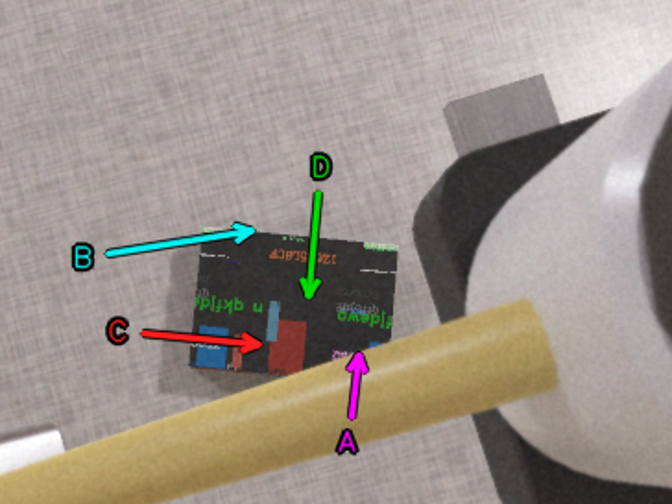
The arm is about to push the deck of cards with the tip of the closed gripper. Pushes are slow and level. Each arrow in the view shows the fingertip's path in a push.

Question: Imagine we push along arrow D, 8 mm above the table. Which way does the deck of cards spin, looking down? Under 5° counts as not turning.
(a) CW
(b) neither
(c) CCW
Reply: a

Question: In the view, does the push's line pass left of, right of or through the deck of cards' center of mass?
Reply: Right of it

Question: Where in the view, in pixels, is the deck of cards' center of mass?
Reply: [293, 307]

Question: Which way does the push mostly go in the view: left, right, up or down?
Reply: down

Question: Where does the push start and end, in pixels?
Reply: From [318, 193] to [308, 295]
